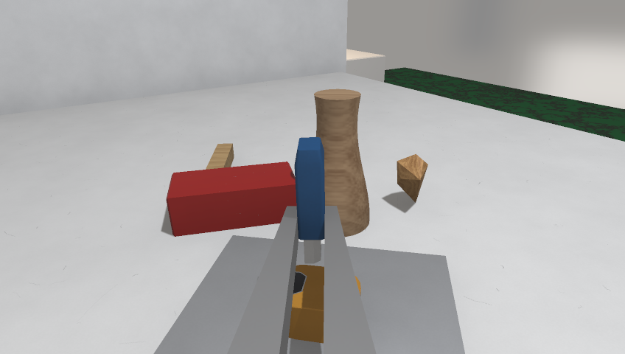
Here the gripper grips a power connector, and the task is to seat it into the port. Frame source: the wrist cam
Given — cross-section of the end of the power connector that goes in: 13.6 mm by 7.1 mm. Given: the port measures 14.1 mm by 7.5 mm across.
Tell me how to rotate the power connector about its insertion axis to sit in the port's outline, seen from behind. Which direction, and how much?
Clockwise, 9 degrees
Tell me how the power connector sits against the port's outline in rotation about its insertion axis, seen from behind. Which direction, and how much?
Counterclockwise, 9 degrees
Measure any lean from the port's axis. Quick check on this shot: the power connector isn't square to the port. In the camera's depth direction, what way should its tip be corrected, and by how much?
Toward the camera, 2°
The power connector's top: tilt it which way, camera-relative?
Away from the camera.
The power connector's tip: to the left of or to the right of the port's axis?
Right
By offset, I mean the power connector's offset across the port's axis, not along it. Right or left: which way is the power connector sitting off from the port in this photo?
right
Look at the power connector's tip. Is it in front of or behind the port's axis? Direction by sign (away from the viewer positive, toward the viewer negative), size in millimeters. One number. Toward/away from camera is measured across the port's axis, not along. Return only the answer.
8.8
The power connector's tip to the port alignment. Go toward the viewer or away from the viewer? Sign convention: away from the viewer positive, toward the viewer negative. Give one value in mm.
-8.8
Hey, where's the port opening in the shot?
x=295, y=282
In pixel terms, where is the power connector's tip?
x=313, y=254
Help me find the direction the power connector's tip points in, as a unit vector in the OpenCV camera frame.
[0.03, 0.89, 0.45]
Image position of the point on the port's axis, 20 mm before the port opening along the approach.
x=293, y=244
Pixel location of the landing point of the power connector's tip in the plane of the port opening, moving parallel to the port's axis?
x=313, y=269
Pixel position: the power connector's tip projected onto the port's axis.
x=294, y=266
